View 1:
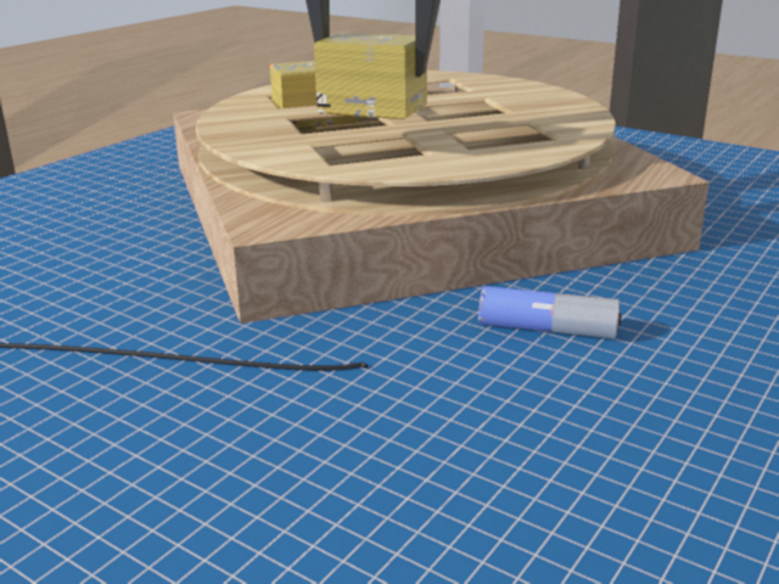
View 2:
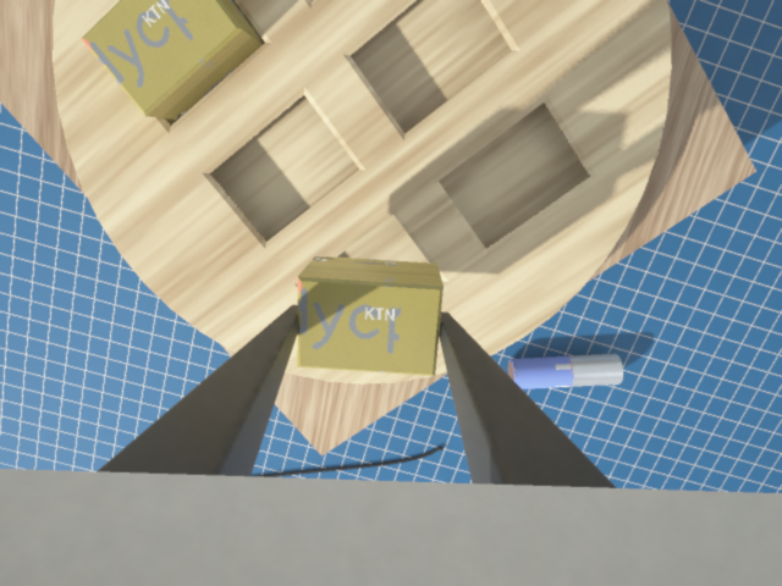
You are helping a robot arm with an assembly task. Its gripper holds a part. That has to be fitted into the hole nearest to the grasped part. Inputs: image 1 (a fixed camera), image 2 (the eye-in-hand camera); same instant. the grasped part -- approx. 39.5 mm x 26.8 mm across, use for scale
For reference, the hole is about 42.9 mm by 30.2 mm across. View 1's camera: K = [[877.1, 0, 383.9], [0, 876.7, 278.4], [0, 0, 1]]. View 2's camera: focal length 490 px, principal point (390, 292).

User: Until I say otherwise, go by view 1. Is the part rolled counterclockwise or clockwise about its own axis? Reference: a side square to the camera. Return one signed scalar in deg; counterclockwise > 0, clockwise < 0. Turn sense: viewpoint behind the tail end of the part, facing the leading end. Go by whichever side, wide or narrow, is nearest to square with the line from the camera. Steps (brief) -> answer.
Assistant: Across its leading end, its midline runs from (332, 106) to (414, 112)
Square to the camera, that would run from (328, 110) to (417, 108)
So it's rolled about 23° clockwise
Answer: -23
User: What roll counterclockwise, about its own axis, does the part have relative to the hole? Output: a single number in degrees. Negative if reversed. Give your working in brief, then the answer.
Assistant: Across its leading end, its midline runs from (332, 106) to (414, 112)
Matched to the hole, that would run from (330, 114) to (414, 105)
So it's rolled about 40° clockwise
Answer: -40
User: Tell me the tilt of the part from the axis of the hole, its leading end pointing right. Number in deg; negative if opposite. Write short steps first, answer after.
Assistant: Leading end at (373, 109)
20 mm back along its center line: (371, 62)
If it were straight, that would be at (372, 62)
The difference has a component of 0.4 px left
At about 2.4 px/mm, that's 0.4 / 2.4 = 0.2 mm
Its tail end leans asin(0.2 / 20) = 1° that way, so its leading end points right
Answer: +1
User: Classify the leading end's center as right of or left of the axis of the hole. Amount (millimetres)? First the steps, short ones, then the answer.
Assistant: Leading end at (373, 109), hole at (369, 149)
Gap along the axis ≈ 17.7 mm
Pushed straight in, it lands at (373, 149)
Its miss has a component of 4.3 px right
Scale that way ≈ 2.3 px/mm
Offset = 4.3 / 2.3 = 1.9 mm
Answer: 1.9 mm right
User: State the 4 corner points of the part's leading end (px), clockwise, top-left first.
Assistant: (320, 113), (344, 100), (424, 106), (404, 119)
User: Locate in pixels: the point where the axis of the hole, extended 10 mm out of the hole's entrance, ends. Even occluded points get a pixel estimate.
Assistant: (369, 126)
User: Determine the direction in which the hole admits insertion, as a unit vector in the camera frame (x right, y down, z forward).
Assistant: [0.01, 0.90, 0.43]
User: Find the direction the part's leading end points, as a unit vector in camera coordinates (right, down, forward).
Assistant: [0.02, 0.91, 0.41]
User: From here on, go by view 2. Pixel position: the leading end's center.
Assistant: (374, 298)
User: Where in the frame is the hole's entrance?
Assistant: (371, 282)
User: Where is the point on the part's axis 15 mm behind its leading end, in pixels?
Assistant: (371, 312)
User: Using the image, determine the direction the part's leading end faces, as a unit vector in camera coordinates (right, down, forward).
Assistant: [0.03, -0.28, 0.96]
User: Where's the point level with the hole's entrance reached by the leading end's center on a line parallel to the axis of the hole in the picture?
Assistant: (376, 283)
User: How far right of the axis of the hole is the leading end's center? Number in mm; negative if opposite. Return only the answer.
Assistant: +2.1
